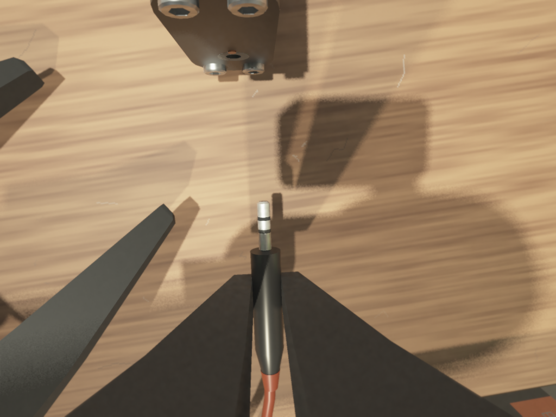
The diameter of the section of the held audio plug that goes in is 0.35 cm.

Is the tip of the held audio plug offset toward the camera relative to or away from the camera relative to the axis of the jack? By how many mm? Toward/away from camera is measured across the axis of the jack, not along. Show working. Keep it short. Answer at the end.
Tip at (263, 201), jack at (233, 56)
Gap along the axis ≈ 37.4 mm
Pushed straight in, it lands at (257, 56)
Its miss has a component of 0.8 px away from the camera
Scale that way ≈ 1.08 px/mm
Offset = 0.8 / 1.08 = 0.7 mm
Final answer: Away, 0.7 mm
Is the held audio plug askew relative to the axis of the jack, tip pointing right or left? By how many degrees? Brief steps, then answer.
Tip at (263, 201)
50 mm back along its center line: (270, 367)
If it were straight, that would be at (270, 367)
The difference has a component of 0.1 px left
At about 3.36 px/mm, that's 0.1 / 3.36 = 0.0 mm
Its tail end leans asin(0.0 / 50) = 0° that way
Final answer: 0 degrees
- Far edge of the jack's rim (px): (233, 58)
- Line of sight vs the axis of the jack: 75 degrees
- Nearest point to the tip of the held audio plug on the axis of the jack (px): (241, 202)
